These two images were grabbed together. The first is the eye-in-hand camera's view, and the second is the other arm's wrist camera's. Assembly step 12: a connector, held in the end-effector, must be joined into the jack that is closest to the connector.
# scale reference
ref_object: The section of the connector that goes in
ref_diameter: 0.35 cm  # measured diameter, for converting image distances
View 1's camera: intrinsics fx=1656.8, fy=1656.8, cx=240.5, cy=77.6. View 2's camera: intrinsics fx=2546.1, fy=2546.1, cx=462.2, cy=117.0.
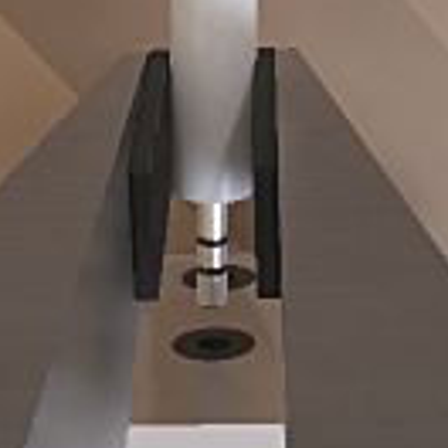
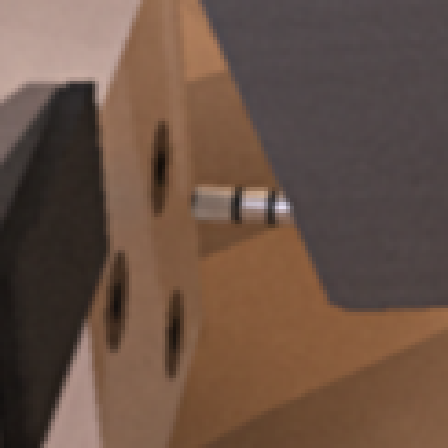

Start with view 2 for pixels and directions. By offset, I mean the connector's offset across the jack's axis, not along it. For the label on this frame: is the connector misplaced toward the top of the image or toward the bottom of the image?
Bottom
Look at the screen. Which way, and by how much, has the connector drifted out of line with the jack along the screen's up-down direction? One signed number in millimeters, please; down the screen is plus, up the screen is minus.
+3.3 mm
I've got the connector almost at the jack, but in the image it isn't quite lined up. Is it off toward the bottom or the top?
bottom
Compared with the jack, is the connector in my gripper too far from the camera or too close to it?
It's too far from the camera.
